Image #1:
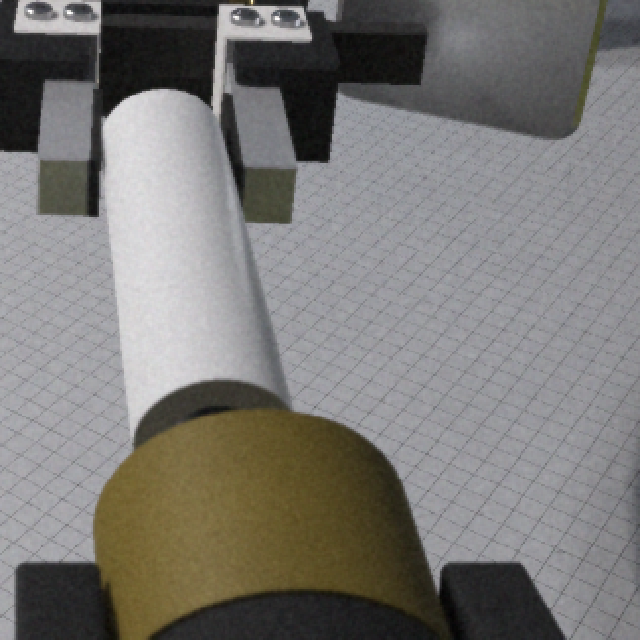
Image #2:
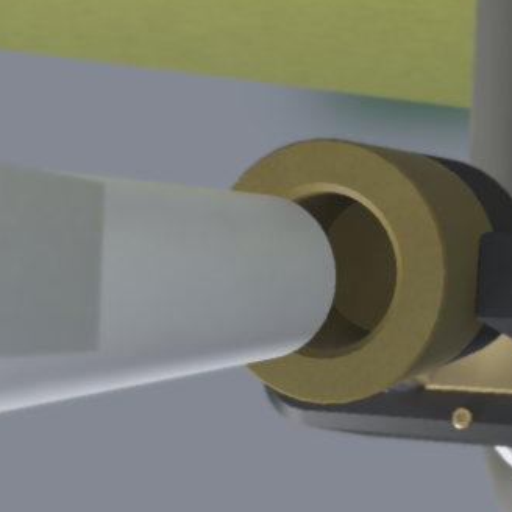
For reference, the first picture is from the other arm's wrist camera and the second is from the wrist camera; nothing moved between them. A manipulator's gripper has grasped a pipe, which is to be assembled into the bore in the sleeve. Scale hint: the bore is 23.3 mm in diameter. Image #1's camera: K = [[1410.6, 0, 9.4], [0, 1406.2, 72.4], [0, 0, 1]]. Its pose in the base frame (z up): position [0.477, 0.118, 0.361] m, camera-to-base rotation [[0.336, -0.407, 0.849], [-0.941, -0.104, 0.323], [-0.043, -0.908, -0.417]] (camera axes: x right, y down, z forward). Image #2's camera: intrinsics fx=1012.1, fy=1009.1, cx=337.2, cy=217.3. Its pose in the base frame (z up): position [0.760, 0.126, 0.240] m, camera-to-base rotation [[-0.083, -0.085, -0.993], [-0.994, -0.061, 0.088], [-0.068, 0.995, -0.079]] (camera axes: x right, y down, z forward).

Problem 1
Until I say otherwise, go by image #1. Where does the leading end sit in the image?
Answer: (216, 443)
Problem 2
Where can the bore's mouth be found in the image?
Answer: (248, 521)
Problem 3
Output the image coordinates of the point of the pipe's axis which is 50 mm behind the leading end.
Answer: (176, 227)
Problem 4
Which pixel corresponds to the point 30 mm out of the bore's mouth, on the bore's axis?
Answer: (217, 358)
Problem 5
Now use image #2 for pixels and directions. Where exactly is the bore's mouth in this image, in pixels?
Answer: (319, 270)
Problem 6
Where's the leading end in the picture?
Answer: (261, 276)
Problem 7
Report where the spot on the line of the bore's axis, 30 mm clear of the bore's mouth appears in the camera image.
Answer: (210, 282)
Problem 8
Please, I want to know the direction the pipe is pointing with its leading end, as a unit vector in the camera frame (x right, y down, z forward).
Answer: [0.42, 0.03, 0.91]
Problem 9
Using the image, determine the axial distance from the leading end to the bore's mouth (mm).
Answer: 13.2 mm
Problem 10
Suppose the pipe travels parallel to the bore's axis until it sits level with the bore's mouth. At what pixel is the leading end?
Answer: (304, 271)
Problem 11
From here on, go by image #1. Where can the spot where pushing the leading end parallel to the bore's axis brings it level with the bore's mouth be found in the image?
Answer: (229, 521)
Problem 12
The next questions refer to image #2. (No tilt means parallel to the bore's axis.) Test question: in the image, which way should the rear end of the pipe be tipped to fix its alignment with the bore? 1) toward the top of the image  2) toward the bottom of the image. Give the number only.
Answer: 2
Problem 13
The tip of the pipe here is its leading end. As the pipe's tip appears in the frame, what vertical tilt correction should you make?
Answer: Tip tilted up
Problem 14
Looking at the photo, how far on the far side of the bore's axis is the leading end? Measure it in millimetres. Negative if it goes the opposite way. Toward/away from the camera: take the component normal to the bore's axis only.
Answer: 2.4
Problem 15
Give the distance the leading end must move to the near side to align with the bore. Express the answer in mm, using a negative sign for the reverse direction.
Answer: 2.4
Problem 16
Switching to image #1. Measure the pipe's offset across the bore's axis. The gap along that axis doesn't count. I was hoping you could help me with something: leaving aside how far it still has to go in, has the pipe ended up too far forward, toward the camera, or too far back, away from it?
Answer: forward
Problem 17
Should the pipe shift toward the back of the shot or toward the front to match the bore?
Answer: Toward the back
